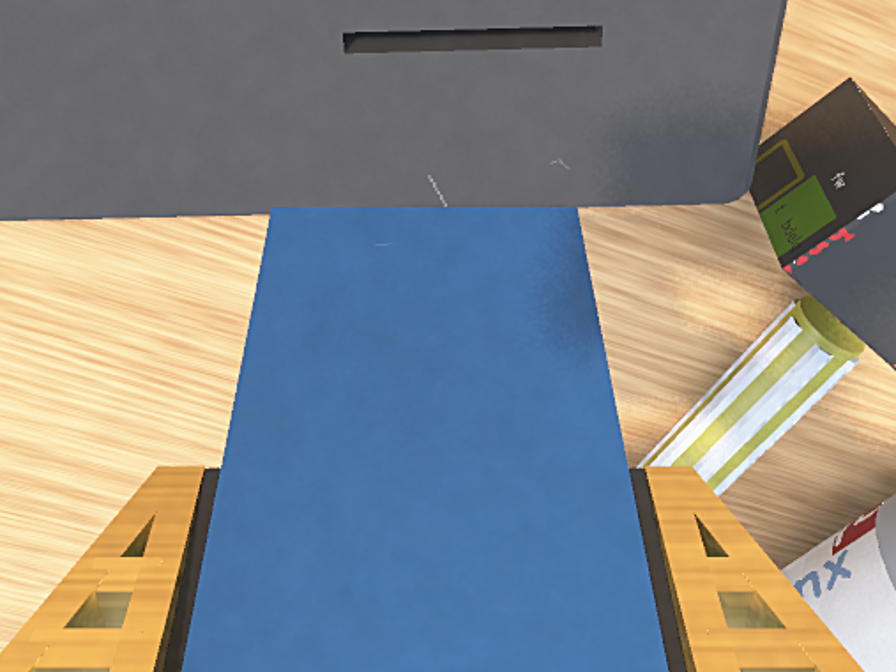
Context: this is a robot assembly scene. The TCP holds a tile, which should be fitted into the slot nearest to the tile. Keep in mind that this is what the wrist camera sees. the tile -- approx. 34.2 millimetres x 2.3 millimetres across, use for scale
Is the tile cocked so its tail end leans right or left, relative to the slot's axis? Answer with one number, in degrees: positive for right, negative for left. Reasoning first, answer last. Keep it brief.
Tip at (424, 214)
50 mm back along its center line: (424, 606)
If it were straight, that would be at (424, 607)
The difference has a component of 1.0 px right
At about 13.26 px/mm, that's 1.0 / 13.26 = 0.1 mm
Its tail end leans asin(0.1 / 50) = 0° that way
Final answer: 0

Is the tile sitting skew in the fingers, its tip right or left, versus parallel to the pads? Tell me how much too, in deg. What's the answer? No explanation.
0°

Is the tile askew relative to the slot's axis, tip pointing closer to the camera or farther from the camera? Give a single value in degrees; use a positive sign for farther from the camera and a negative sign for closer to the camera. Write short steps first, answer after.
Tip at (424, 214)
50 mm back along its center line: (424, 606)
If it were straight, that would be at (424, 607)
The difference has a component of 1.1 px closer to the camera
At about 7.67 px/mm, that's 1.1 / 7.67 = 0.1 mm
Its tail end leans asin(0.1 / 50) = 0° that way
Final answer: 0

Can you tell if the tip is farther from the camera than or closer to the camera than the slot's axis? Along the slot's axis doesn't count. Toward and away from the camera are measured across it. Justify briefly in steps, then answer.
Tip at (424, 214), slot at (472, 39)
Gap along the axis ≈ 33.7 mm
Pushed straight in, it lands at (424, 69)
Its miss has a component of 27.4 px farther from the camera
Scale that way ≈ 6.59 px/mm
Offset = 27.4 / 6.59 = 4.2 mm
Final answer: Farther

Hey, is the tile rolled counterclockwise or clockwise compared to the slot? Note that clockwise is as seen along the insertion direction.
Clockwise

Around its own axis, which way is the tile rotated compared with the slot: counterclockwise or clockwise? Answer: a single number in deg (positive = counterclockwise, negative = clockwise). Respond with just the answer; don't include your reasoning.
-2

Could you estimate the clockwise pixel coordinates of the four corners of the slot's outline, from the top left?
(342, 32), (603, 25), (601, 46), (344, 53)

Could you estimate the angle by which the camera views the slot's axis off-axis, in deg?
27°

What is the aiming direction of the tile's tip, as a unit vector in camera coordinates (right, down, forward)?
[0.00, -0.61, 0.79]
